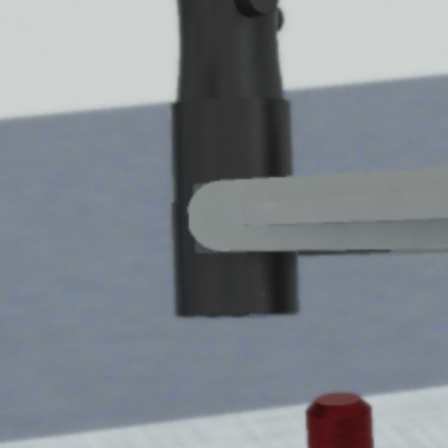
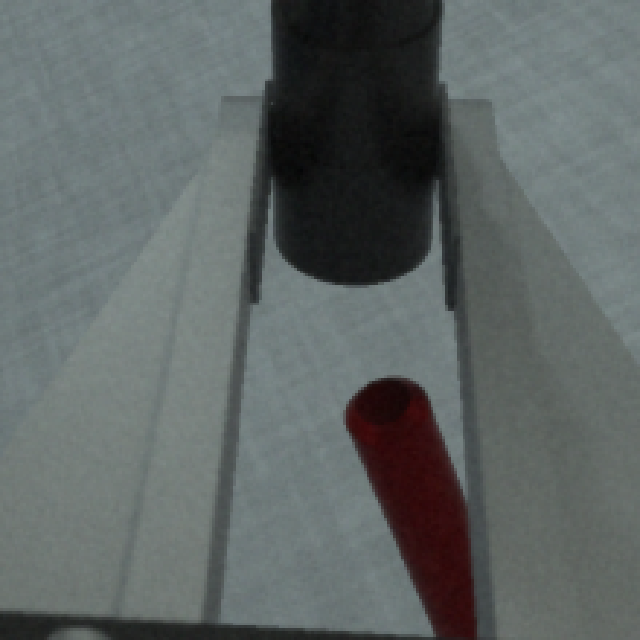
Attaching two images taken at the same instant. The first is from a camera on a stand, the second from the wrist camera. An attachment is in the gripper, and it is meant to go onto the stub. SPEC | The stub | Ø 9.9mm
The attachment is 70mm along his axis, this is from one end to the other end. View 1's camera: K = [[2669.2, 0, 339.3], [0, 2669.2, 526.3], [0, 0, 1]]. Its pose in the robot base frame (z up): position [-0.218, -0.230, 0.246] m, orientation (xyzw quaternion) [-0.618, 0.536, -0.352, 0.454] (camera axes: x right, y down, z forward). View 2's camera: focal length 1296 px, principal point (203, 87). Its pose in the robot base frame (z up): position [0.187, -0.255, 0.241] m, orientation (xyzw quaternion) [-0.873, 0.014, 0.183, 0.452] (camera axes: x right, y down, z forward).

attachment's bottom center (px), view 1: (237, 316)
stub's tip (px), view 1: (338, 398)
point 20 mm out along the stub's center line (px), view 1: (330, 267)
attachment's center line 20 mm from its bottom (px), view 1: (232, 180)
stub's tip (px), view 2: (382, 401)
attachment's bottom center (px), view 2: (352, 233)
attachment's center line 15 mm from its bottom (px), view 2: (354, 130)
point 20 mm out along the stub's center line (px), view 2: (333, 275)
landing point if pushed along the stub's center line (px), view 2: (381, 309)
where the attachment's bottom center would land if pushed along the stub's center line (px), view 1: (242, 399)
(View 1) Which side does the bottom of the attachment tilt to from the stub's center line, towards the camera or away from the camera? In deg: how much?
16.3° towards
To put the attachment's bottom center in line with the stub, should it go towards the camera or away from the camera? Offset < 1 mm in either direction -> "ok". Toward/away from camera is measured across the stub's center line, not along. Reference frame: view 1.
towards
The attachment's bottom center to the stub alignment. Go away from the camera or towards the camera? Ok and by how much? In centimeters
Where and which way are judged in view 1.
0.24 cm towards
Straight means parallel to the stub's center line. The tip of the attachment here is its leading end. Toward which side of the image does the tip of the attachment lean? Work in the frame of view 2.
Left
